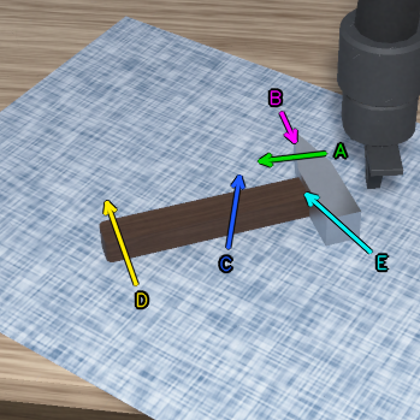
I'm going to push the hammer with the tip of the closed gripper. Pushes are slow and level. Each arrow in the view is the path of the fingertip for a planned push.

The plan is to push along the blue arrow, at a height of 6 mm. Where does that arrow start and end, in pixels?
From [228, 247] to [239, 177]

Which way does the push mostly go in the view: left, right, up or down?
up

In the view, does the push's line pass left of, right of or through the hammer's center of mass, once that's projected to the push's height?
Left of it

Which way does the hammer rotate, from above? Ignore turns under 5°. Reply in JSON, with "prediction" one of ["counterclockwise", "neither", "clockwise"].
{"prediction": "clockwise"}
